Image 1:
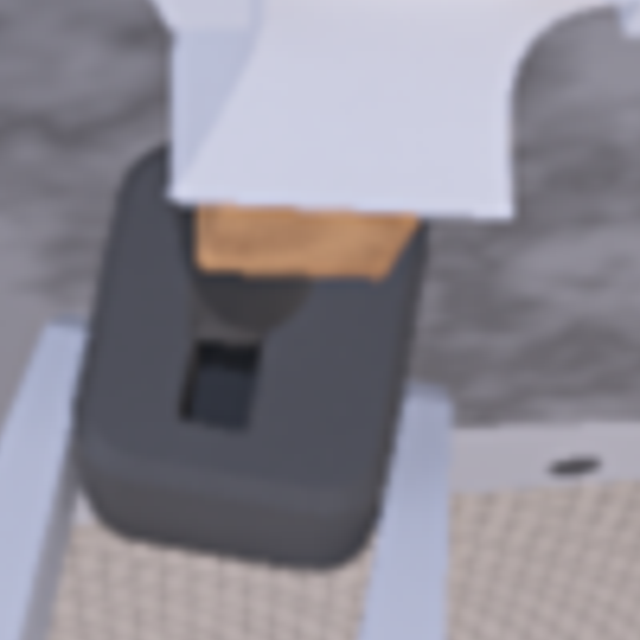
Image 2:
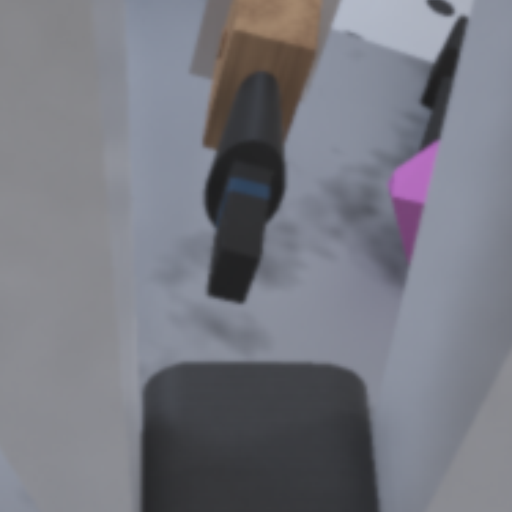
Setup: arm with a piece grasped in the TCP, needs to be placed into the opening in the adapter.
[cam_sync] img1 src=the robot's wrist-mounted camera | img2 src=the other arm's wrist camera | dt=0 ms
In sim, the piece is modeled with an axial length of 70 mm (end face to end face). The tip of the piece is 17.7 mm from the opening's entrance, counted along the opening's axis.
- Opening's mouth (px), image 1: [223, 367]
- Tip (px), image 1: [223, 281]
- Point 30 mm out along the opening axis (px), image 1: [225, 211]
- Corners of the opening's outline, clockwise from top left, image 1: [199, 305], [268, 317], [247, 430], [177, 418]
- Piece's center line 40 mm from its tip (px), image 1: [328, 35]
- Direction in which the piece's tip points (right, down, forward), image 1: [-0.16, 0.39, 0.91]
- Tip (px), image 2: [233, 277]
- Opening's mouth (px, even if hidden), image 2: [238, 407]
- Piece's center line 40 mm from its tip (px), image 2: [264, 42]
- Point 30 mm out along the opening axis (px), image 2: [230, 197]
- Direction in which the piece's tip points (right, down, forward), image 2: [-0.12, 0.85, -0.51]
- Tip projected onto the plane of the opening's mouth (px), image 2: [237, 407]
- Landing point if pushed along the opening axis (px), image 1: [222, 367]
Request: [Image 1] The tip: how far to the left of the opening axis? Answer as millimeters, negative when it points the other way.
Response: 0.0
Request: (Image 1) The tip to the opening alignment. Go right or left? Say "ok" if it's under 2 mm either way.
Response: ok
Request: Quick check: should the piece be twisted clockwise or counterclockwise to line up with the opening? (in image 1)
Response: clockwise
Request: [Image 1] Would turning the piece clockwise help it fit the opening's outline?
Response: Yes.
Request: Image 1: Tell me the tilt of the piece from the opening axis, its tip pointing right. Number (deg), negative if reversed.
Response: -7
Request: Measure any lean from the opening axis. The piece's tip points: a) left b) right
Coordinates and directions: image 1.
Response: a
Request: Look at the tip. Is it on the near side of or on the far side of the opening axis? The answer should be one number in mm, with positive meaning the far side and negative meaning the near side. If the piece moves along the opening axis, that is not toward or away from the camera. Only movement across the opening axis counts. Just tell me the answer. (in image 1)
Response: 0.0
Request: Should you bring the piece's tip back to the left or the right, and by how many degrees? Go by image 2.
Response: The right, 7°
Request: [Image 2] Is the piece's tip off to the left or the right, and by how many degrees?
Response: The left, 7°
